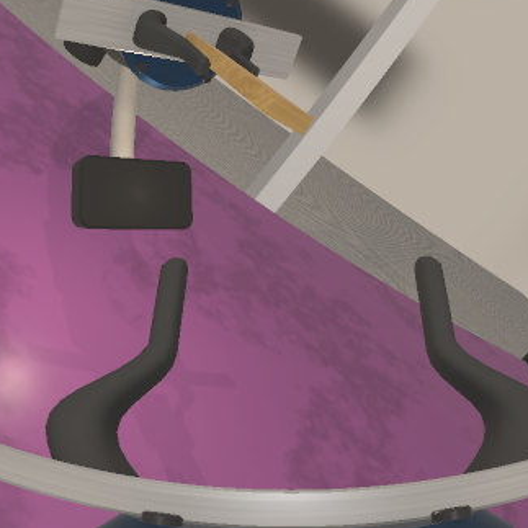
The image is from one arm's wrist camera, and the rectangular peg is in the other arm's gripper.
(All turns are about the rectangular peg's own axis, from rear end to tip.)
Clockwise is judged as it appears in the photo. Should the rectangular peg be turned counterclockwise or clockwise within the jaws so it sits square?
Counterclockwise
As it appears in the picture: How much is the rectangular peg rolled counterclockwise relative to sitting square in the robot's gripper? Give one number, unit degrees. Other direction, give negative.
-18
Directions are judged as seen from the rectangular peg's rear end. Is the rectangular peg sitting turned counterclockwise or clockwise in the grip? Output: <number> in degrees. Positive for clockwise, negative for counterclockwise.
-18
